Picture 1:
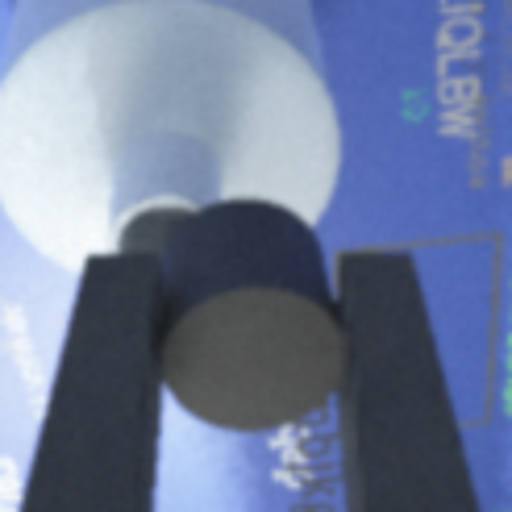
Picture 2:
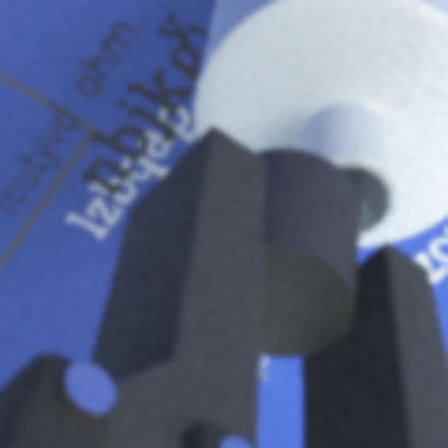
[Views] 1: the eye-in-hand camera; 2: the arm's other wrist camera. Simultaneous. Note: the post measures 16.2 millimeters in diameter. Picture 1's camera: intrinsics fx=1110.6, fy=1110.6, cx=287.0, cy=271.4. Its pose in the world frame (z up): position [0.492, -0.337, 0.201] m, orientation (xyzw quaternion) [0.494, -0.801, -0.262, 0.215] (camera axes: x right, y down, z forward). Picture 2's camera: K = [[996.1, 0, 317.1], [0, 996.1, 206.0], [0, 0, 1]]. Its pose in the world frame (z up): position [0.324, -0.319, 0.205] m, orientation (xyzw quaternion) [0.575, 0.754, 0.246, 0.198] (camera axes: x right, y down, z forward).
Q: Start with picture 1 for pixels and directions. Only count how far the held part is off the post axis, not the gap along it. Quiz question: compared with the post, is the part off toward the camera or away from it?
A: Toward it
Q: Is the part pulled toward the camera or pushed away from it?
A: pulled
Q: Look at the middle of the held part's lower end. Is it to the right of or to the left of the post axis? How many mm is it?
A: Right, 9.8 mm
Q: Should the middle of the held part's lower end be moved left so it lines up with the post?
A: Yes
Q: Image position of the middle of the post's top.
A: (166, 245)
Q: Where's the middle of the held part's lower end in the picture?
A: (242, 266)
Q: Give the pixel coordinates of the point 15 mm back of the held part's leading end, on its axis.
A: (251, 337)
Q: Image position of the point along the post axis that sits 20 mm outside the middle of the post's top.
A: (167, 346)
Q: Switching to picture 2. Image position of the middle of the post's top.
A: (347, 201)
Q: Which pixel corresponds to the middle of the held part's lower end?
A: (288, 204)
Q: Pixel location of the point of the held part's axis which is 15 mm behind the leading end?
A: (277, 277)
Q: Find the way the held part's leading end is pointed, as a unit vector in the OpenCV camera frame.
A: [0.08, -0.64, 0.76]
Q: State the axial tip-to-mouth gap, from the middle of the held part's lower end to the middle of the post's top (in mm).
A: 7.8 mm
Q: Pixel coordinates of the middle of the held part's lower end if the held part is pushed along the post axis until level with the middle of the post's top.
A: (290, 174)
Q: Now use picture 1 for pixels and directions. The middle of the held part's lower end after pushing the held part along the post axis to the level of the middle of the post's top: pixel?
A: (239, 230)
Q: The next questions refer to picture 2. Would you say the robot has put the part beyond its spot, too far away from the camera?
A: No
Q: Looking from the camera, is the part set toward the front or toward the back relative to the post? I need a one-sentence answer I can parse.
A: It is set toward the front.
